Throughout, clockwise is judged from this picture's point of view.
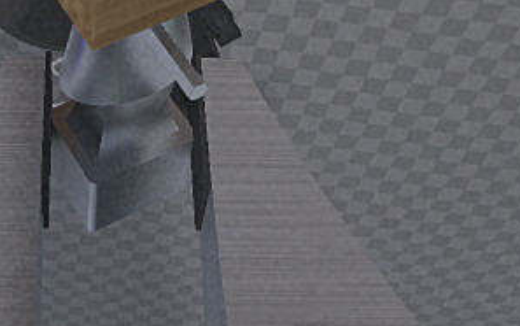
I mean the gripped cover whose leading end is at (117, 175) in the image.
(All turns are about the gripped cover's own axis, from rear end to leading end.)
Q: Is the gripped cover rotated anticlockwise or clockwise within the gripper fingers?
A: anticlockwise
